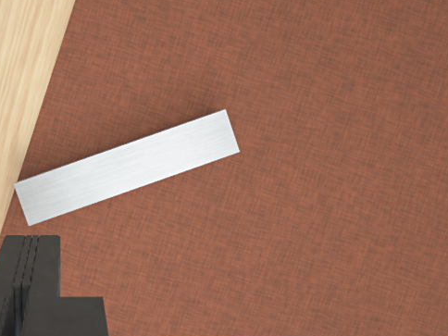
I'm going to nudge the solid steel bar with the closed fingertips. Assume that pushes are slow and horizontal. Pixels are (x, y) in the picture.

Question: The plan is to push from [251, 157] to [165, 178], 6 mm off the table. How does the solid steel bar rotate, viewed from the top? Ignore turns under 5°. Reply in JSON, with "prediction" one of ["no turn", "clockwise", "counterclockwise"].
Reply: {"prediction": "no turn"}
